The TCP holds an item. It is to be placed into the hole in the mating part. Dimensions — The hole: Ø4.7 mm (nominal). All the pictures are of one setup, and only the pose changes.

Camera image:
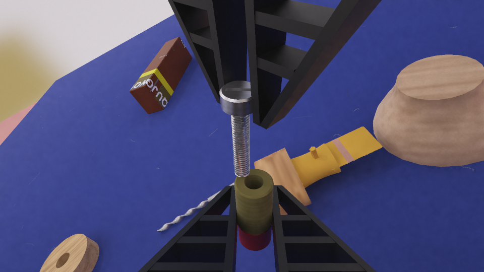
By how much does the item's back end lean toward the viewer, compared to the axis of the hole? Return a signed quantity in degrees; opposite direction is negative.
2

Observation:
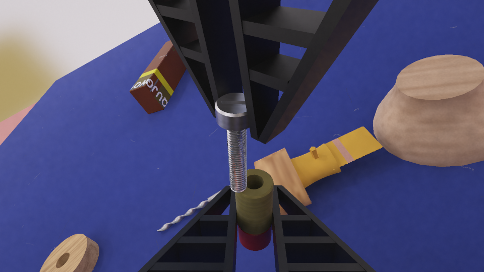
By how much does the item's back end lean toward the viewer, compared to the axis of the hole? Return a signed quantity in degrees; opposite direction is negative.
2

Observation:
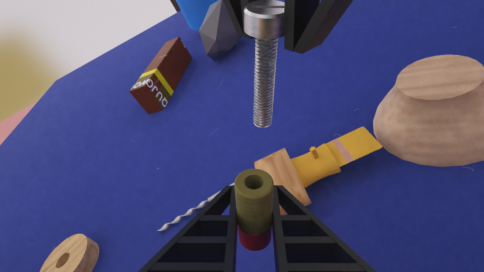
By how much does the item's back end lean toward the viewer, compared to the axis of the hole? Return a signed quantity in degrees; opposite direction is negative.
4

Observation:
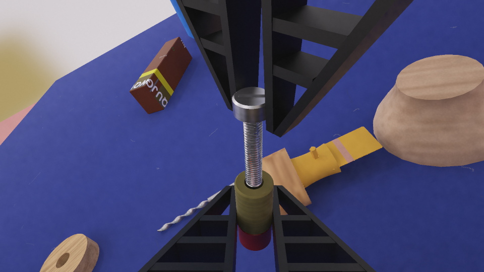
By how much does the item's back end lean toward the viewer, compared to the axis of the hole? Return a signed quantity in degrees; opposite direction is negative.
0

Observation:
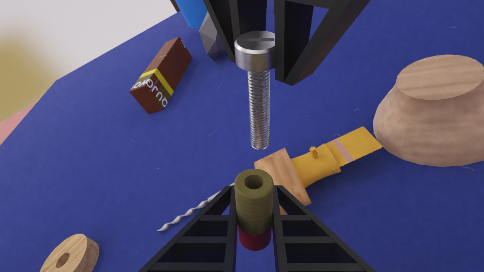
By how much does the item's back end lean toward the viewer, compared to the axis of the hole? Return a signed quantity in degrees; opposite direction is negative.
5

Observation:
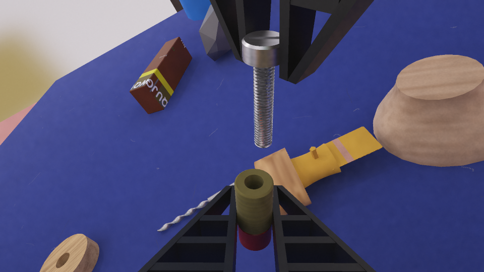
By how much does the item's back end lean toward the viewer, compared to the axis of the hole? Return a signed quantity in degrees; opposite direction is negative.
2

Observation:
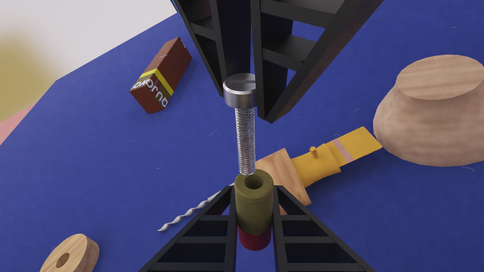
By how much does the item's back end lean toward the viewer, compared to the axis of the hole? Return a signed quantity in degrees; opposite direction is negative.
1

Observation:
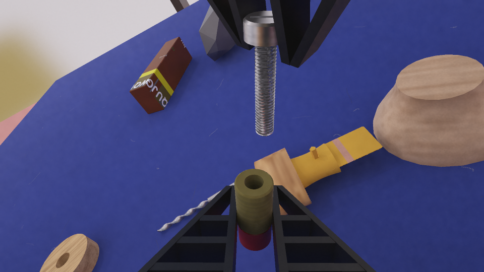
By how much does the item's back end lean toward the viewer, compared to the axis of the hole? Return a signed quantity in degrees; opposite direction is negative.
0
